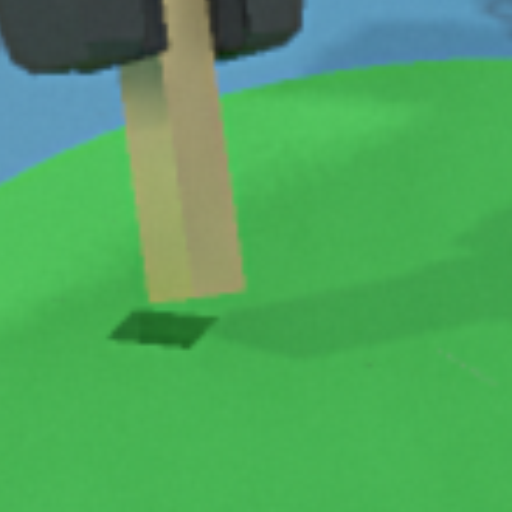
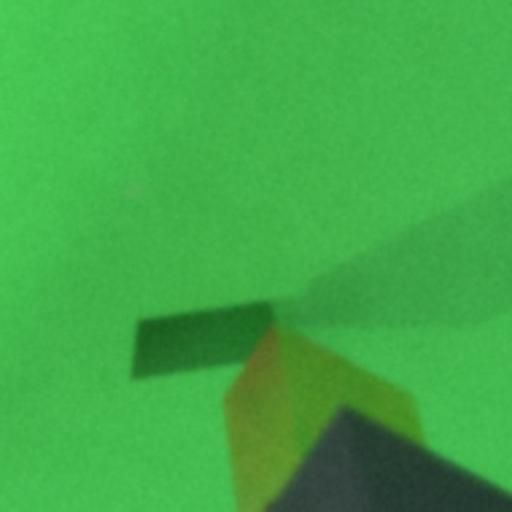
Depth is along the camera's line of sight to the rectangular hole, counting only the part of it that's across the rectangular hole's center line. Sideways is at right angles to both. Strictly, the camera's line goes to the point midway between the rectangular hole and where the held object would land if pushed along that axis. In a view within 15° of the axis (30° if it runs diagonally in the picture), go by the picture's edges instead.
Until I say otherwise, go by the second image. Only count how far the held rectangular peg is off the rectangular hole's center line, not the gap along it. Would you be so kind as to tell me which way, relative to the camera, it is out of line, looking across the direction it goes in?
Away from the camera
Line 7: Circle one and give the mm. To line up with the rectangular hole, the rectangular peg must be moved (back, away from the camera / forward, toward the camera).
Forward, toward the camera, 2 mm
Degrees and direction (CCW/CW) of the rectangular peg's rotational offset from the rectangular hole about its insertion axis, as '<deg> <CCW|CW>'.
30 CW
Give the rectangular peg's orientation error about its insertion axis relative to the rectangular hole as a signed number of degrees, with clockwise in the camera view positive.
30°
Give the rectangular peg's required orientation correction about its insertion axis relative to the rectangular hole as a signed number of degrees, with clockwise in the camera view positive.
-30°
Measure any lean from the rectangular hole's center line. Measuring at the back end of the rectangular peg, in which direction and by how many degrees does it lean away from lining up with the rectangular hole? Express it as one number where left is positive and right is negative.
+5°
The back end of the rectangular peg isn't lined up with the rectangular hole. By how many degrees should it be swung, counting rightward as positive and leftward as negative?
+5°
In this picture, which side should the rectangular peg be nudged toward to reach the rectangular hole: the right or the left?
It should be nudged toward the left.
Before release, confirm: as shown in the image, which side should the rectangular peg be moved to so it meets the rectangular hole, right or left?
Left
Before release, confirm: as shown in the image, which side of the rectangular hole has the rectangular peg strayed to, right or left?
Right
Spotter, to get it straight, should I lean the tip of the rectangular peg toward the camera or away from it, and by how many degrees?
Toward the camera, 29°
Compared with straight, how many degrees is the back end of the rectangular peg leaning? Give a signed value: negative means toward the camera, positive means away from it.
-29°
